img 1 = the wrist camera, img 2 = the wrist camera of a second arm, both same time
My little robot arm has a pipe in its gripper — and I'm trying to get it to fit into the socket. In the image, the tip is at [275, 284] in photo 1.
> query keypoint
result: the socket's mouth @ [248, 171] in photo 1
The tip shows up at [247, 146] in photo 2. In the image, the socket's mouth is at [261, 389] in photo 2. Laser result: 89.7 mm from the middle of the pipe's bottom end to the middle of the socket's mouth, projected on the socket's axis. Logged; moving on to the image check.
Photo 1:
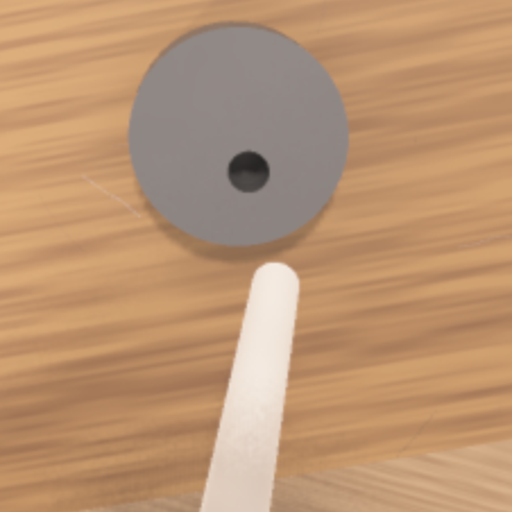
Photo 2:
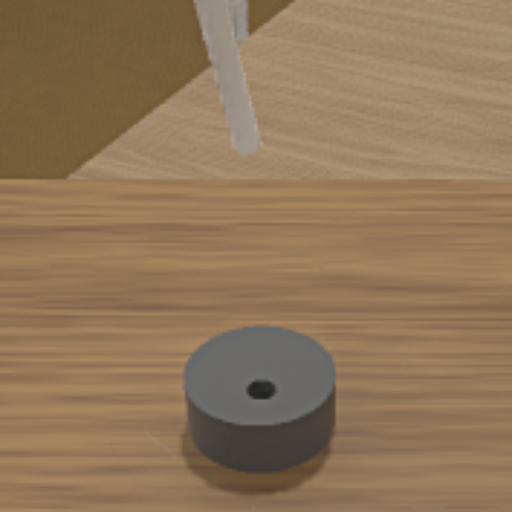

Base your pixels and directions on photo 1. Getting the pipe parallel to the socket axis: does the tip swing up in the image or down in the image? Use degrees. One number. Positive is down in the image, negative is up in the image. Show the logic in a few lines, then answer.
Tip at [275, 284]
50 mm back along its center line: [244, 459]
If it were straight, that would be at [308, 407]
The difference has a component of 56.6 px down in the image
At about 8.26 px/mm, that's 56.6 / 8.26 = 6.9 mm
Its rear end leans asin(6.9 / 50) = 8° that way, so its tip points up in the image
So: 8
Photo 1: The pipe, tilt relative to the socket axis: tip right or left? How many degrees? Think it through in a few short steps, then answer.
Tip at [275, 284]
50 mm back along its center line: [244, 459]
If it were straight, that would be at [308, 407]
The difference has a component of 63.3 px left
At about 8.42 px/mm, that's 63.3 / 8.42 = 7.5 mm
Its rear end leans asin(7.5 / 50) = 9° that way, so its tip points right
So: Right, 9 deg
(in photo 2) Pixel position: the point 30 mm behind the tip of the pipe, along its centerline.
[221, 46]
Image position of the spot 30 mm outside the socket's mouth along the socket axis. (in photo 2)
[258, 318]
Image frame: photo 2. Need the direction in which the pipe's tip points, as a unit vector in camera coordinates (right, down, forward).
[0.18, 0.65, 0.74]
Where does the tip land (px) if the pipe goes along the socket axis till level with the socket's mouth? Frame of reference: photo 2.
[259, 390]
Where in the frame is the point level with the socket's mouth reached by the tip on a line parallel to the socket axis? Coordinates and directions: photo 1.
[246, 174]
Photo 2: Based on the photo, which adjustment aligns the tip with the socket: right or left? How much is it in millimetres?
Right, 0.7 mm
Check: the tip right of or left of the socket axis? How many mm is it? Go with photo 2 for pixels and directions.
Left, 0.7 mm
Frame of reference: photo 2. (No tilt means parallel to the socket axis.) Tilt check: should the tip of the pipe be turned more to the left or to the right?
left
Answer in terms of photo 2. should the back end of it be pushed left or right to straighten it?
right
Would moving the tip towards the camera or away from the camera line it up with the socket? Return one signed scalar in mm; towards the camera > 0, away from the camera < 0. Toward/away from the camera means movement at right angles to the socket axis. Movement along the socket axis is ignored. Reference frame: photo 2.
-0.5
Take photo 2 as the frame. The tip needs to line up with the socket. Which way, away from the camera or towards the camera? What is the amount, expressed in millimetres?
Away, 0.5 mm
